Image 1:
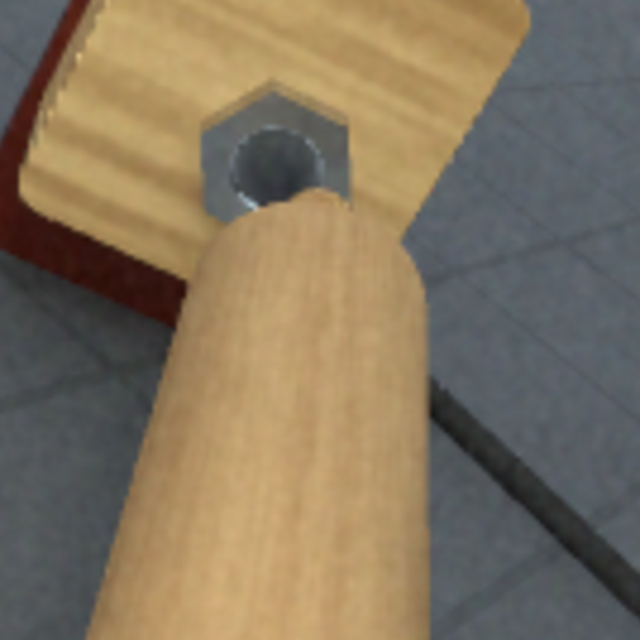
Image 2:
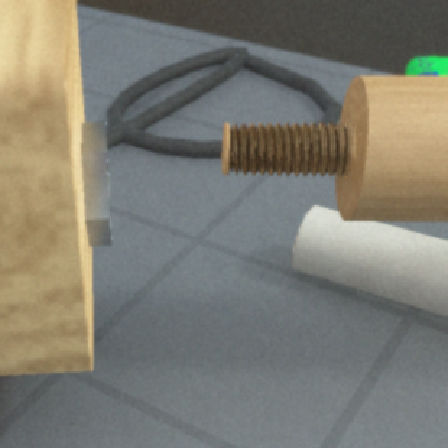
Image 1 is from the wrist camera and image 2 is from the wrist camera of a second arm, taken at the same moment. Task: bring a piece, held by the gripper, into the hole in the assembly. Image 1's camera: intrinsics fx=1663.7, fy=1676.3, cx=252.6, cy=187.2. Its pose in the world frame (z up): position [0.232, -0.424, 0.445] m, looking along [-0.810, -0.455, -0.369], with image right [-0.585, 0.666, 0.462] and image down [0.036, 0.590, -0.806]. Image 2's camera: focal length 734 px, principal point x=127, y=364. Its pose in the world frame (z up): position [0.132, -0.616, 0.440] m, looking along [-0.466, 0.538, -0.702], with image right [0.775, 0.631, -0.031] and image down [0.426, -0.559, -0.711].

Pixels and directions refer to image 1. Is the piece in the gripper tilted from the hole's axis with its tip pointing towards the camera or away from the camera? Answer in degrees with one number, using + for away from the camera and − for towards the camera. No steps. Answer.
2.9

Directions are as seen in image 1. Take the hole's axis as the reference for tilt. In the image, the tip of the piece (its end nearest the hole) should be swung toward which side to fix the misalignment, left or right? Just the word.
left

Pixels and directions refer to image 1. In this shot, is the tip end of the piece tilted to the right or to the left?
It's tilted to the right.

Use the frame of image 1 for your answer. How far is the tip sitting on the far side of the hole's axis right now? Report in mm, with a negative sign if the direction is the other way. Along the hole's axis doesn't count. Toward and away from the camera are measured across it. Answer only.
-2

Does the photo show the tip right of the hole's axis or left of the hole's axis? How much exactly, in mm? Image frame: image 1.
right, 5 mm

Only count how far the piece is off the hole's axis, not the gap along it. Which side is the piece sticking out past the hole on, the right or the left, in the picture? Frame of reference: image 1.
right
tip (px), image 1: x=318, y=225
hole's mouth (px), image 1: x=276, y=171
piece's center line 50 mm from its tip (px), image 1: x=288, y=439
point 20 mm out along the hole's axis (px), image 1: x=278, y=238
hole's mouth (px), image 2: x=108, y=184
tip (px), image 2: x=223, y=149
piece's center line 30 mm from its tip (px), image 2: x=386, y=150
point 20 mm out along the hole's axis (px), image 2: x=214, y=179
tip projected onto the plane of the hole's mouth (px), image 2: x=107, y=154
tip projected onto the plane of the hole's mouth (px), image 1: x=312, y=153

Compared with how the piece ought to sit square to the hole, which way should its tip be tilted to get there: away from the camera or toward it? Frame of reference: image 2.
Toward it

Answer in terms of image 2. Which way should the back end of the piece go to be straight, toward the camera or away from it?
Away from the camera, by 5.0°.
